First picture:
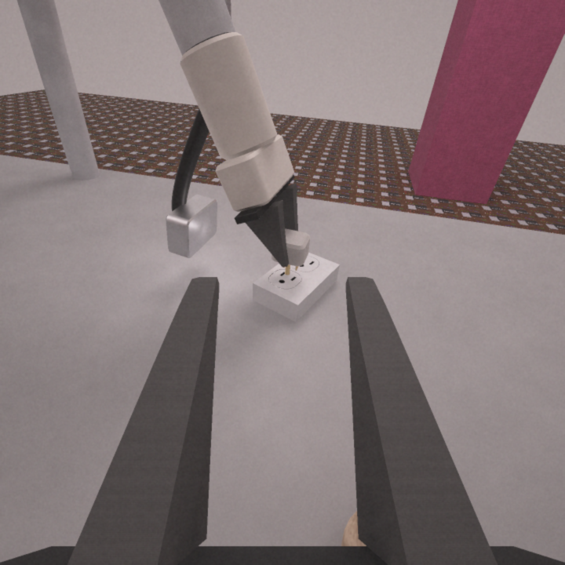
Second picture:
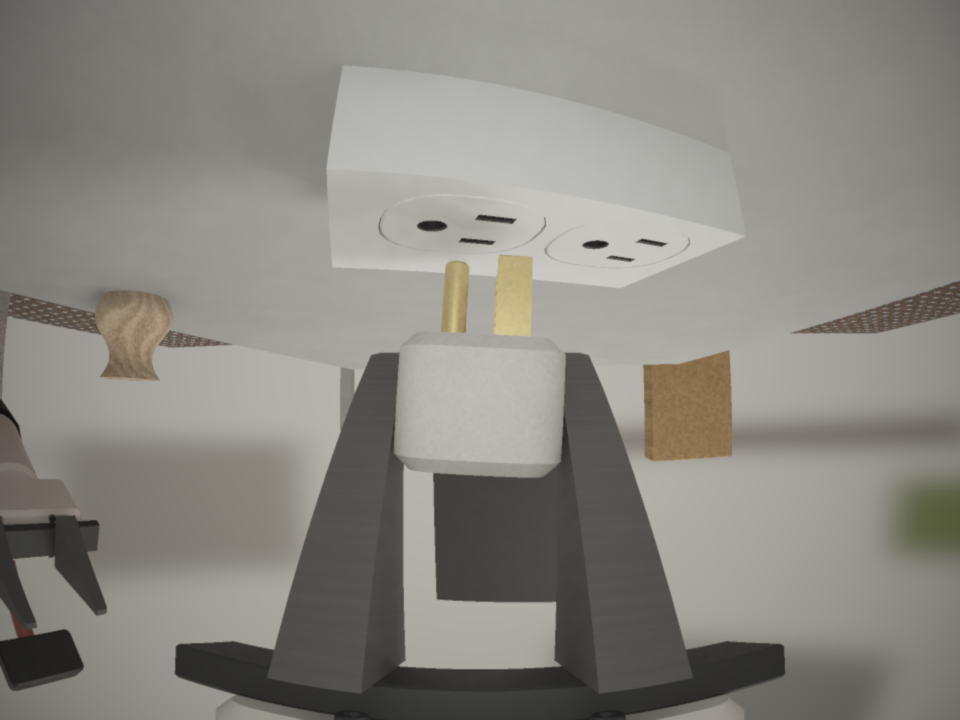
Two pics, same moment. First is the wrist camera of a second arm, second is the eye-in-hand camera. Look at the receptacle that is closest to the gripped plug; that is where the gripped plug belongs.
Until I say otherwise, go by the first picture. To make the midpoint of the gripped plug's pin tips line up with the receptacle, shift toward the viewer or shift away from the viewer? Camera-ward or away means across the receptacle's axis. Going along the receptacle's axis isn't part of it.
Toward
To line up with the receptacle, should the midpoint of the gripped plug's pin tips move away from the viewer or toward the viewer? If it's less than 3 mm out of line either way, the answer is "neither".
Toward
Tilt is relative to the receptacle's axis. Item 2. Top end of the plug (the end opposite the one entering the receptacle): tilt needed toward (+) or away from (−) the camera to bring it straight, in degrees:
-3°
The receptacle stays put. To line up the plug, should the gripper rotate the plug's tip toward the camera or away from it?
Rotate the tip 3° toward the camera.
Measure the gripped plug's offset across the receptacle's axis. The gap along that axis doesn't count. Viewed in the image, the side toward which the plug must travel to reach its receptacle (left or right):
Left
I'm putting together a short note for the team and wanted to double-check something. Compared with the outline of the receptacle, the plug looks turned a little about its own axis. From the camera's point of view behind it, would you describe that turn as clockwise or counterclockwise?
Counterclockwise
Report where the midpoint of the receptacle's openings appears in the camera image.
(285, 278)
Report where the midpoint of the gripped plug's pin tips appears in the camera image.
(289, 270)
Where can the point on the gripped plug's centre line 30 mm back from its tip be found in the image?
(290, 245)
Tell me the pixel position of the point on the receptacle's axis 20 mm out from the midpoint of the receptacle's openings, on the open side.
(286, 261)
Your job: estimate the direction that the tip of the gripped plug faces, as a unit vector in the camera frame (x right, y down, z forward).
[-0.03, 0.77, 0.64]
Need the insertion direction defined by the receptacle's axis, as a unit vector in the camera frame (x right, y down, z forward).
[-0.06, 0.80, 0.60]
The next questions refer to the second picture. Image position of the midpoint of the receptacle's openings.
(461, 228)
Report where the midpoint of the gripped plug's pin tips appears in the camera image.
(487, 265)
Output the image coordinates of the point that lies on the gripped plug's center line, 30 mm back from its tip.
(479, 418)
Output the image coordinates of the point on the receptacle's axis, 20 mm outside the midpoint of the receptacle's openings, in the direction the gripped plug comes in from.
(461, 327)
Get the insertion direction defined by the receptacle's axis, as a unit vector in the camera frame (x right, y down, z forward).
[-0.01, -1.00, 0.09]
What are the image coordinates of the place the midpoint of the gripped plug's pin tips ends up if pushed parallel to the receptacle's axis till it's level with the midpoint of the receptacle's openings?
(486, 232)
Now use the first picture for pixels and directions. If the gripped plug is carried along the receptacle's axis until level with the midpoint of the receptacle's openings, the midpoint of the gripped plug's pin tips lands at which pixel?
(288, 276)
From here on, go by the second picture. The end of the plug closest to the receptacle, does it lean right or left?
It leans right.
